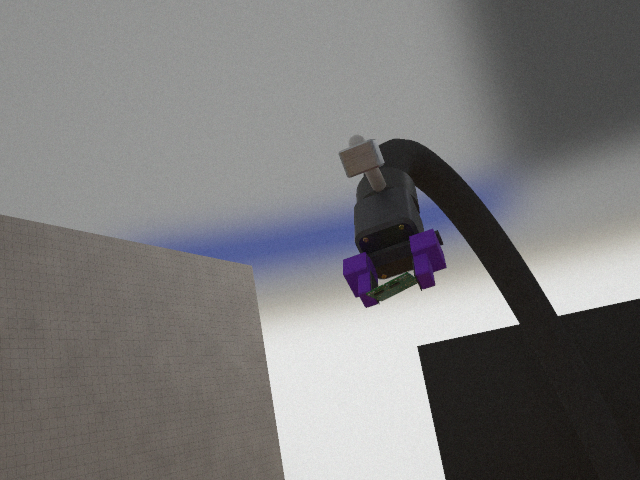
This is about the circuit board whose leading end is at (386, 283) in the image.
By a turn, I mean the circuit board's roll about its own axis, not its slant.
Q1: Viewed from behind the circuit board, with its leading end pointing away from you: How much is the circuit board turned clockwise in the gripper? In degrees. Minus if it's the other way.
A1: 9
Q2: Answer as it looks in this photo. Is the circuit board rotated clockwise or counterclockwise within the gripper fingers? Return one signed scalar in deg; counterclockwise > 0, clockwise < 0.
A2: 9
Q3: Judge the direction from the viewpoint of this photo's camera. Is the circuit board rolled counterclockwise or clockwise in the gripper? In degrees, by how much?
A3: 9° counterclockwise
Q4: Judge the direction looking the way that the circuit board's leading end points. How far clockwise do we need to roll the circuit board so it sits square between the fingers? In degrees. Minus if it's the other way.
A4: -9
